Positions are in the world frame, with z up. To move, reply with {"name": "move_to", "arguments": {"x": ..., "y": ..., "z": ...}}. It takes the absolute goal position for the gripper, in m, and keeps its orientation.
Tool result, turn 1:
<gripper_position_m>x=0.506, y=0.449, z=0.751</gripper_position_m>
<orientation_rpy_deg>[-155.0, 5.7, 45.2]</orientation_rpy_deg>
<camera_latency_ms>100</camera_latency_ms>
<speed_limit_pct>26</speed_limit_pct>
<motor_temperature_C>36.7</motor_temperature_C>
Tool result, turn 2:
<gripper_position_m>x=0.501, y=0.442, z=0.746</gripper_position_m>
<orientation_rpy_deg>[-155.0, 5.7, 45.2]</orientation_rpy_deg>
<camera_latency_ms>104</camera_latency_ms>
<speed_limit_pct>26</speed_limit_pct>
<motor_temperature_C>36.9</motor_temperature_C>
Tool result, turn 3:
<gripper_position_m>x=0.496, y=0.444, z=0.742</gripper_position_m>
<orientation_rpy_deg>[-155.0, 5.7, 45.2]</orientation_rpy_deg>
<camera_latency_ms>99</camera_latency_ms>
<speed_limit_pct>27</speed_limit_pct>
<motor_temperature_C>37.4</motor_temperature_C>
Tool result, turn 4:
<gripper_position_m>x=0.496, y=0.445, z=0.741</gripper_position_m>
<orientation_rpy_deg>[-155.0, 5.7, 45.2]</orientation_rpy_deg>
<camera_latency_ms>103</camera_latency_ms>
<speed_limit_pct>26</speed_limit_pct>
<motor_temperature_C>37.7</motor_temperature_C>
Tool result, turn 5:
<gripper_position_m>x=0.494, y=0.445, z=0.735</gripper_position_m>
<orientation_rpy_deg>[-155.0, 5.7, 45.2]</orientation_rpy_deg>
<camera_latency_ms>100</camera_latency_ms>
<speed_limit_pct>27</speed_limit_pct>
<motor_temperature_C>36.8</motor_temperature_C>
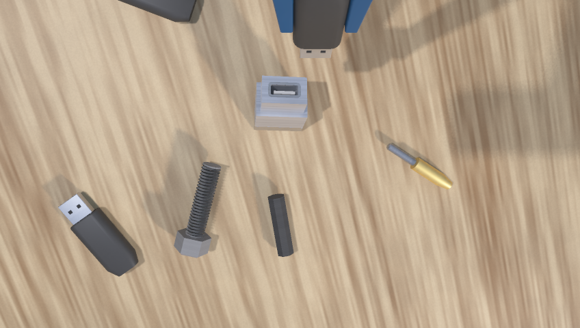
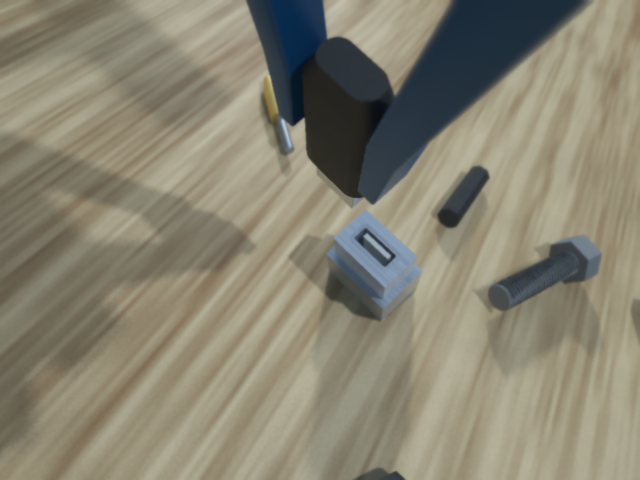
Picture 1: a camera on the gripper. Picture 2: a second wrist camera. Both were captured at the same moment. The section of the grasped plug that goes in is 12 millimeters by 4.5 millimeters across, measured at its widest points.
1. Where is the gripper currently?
x=0.494, y=0.445, z=0.735

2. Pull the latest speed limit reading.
27%

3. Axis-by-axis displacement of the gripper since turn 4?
x=-0.002, y=0.000, z=-0.006

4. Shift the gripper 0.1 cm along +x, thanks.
{"name": "move_to", "arguments": {"x": 0.495, "y": 0.445, "z": 0.735}}
